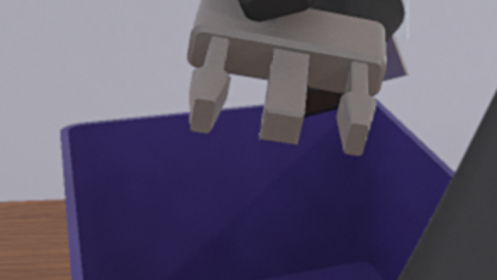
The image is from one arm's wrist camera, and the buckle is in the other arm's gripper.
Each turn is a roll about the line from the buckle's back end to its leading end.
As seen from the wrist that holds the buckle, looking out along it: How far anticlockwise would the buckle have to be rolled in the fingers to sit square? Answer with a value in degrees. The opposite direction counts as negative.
-29.9
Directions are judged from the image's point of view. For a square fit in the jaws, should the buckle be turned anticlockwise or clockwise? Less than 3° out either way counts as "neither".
Anticlockwise
